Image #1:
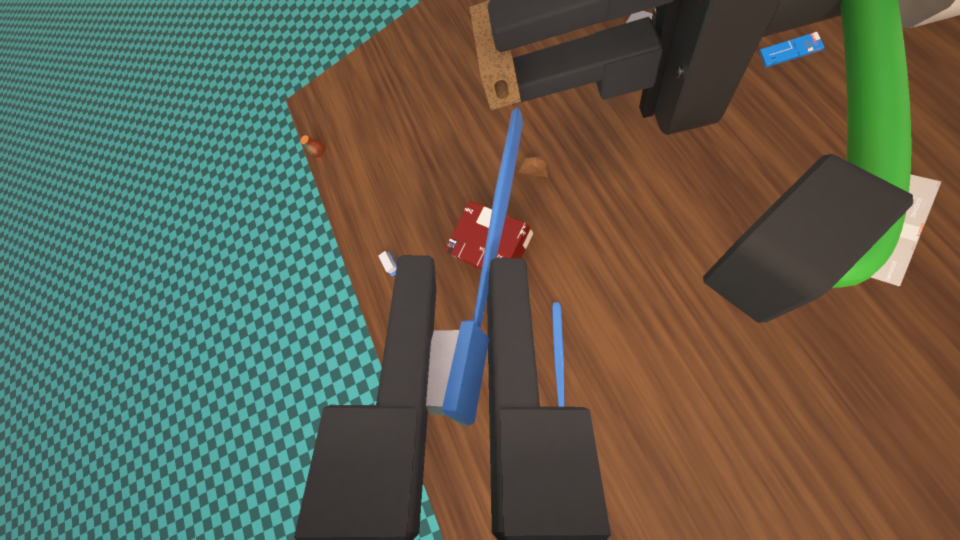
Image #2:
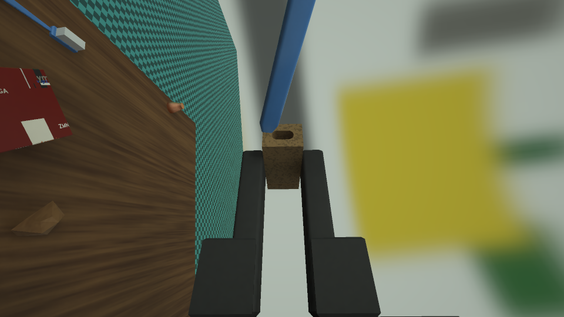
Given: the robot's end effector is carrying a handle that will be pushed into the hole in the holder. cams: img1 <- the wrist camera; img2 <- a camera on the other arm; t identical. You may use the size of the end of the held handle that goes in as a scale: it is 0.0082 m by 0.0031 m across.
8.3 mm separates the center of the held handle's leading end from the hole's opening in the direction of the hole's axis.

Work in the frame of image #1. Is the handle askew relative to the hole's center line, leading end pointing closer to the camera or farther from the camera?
Farther
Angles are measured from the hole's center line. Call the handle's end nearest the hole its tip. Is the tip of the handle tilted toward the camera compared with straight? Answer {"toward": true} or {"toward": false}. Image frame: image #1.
{"toward": false}
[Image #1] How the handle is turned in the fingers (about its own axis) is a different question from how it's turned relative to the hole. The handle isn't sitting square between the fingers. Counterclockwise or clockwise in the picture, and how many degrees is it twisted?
Counterclockwise, 27°
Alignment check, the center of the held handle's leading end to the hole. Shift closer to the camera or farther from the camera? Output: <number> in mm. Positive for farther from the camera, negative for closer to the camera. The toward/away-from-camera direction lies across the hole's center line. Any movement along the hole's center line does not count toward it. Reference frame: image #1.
-6.6
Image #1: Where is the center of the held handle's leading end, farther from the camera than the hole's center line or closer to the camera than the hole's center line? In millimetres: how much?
6.6 mm farther
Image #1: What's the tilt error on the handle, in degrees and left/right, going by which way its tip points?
14° right
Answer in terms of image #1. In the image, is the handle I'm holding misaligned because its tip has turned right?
Yes
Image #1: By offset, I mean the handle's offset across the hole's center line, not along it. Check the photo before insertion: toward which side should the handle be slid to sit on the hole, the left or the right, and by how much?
The left, 5.2 mm
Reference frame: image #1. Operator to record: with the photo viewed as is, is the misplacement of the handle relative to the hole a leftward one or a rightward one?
Rightward
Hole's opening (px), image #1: [501, 89]
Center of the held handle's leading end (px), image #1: [518, 112]
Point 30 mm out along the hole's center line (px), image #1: [512, 145]
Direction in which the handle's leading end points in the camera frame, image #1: [0.17, -0.82, 0.54]
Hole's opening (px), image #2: [282, 134]
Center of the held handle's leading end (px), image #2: [267, 131]
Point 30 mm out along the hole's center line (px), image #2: [282, 80]
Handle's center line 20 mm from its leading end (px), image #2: [278, 88]
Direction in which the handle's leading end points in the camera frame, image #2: [-0.26, 0.72, 0.64]
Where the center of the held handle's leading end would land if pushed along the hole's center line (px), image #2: [268, 143]
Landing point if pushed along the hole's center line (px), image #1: [515, 98]
